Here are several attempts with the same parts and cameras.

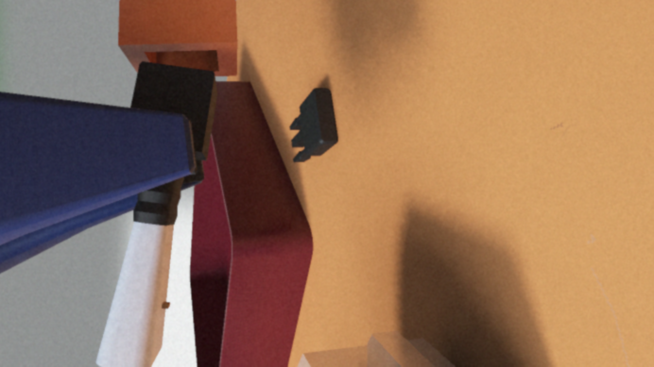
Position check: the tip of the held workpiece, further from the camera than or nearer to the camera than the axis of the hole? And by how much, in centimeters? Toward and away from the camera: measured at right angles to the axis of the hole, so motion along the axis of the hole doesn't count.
0.89 cm nearer
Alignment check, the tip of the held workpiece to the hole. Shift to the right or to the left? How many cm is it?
0.06 cm right
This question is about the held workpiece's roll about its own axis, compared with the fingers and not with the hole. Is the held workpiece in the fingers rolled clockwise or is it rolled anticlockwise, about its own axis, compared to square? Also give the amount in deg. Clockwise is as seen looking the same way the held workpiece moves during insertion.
0.0°
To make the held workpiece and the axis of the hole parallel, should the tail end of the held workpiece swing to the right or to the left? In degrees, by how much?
10.1° right

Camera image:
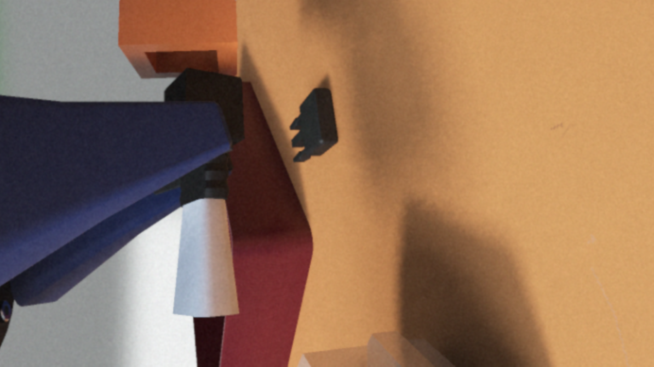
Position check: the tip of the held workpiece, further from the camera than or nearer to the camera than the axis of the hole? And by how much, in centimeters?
0.98 cm further
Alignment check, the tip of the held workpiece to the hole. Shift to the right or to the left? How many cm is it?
0.42 cm left
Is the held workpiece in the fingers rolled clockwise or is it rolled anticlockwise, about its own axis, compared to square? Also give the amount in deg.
27.9° clockwise
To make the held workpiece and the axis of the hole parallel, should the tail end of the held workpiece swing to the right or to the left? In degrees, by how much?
0.5° right
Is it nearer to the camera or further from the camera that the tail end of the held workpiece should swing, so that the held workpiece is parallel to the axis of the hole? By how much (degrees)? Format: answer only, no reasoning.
7.1° further

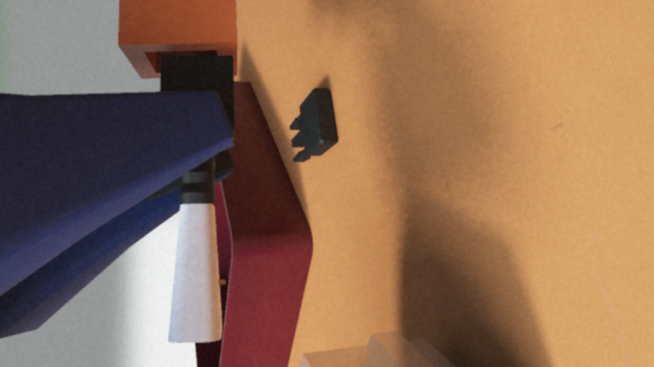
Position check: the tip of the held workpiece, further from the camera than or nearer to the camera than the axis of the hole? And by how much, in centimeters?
0.48 cm nearer
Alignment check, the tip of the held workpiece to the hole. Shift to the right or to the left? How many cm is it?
0.34 cm left
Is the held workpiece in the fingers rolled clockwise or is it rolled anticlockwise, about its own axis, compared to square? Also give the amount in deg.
0.2° anticlockwise
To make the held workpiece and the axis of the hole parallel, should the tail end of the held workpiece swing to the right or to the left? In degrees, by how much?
1.4° right
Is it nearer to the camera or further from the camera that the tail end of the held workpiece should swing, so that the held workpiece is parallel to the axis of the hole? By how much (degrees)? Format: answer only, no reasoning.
3.6° further

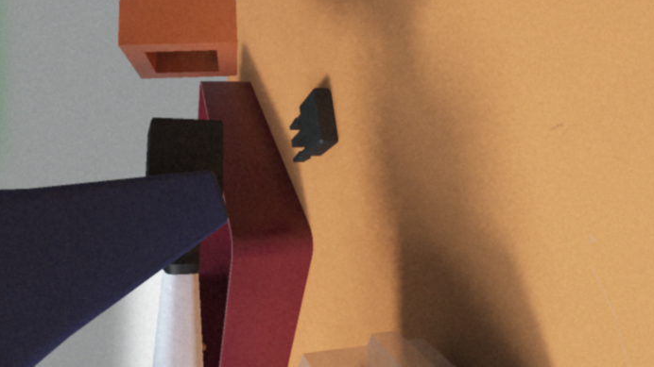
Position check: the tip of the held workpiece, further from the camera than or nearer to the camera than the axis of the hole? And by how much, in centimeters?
0.19 cm nearer
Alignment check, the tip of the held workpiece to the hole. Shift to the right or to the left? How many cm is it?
0.02 cm right
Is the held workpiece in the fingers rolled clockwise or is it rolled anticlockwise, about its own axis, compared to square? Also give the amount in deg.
0.0°
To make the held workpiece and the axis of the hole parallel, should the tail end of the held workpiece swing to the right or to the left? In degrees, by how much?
1.9° right
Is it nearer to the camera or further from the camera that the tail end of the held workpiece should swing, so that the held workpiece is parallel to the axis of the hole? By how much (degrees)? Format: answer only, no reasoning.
0.9° further

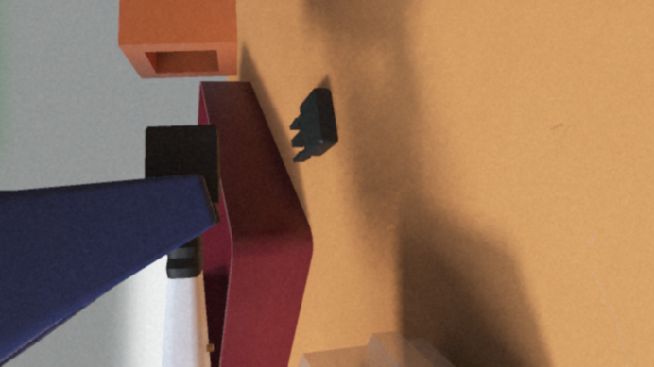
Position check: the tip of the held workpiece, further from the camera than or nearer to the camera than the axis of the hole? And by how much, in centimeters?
0.00 cm
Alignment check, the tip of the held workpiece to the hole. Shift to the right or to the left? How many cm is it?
0.00 cm
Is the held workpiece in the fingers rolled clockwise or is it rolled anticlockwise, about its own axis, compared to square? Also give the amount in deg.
0.0°
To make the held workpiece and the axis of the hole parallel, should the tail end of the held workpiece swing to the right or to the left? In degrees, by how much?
0.0°
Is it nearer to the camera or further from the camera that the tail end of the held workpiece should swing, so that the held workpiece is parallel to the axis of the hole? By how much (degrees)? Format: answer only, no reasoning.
0.0°

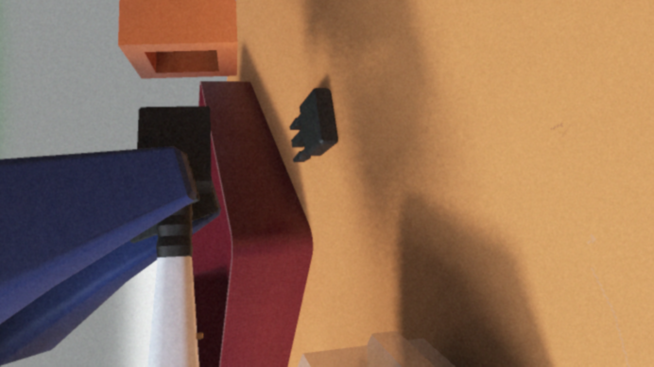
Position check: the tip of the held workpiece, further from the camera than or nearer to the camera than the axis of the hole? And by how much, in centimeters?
0.00 cm
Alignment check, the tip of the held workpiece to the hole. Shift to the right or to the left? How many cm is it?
0.17 cm right
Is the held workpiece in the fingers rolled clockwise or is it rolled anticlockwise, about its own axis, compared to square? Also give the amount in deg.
12.3° clockwise
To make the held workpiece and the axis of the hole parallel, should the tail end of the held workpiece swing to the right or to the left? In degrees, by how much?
0.6° right
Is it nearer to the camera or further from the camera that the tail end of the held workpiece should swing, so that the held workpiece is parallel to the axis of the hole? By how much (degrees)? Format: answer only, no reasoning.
6.8° further

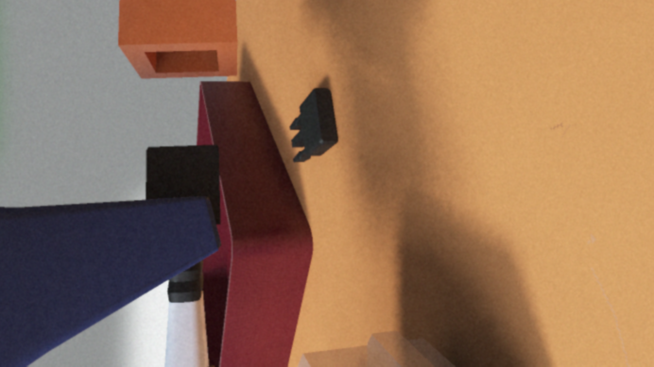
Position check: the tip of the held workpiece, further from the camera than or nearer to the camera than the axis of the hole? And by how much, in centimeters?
0.01 cm nearer
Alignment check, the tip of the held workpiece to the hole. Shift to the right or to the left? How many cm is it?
0.01 cm left
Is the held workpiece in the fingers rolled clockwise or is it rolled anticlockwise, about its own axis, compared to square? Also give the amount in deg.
2.4° anticlockwise
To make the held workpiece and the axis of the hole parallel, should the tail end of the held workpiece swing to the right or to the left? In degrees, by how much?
0.0°
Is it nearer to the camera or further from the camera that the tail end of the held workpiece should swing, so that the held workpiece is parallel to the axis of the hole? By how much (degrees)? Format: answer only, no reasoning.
0.7° nearer
